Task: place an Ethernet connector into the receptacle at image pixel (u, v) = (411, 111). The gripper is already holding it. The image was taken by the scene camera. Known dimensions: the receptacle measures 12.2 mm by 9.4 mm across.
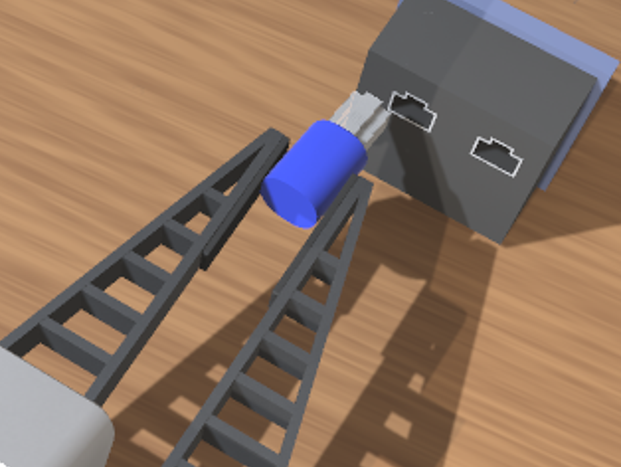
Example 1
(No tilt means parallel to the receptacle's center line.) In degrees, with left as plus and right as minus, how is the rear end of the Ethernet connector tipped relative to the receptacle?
+5°

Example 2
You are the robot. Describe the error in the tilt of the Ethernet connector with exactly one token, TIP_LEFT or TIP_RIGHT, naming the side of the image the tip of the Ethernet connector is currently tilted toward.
TIP_RIGHT

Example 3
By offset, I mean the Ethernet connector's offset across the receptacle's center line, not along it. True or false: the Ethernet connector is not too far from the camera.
True

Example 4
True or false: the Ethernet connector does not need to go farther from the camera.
False

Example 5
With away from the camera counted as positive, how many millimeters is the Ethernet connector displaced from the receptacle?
-6 mm

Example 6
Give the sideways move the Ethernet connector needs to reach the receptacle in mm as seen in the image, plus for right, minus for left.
+10 mm

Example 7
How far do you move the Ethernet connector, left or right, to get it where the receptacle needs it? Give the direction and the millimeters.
10 mm right

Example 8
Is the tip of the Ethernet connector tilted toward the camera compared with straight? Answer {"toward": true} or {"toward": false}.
{"toward": false}

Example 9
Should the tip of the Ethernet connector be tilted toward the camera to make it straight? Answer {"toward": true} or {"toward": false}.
{"toward": true}

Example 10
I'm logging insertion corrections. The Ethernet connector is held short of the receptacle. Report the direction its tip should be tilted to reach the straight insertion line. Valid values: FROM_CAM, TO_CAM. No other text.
TO_CAM
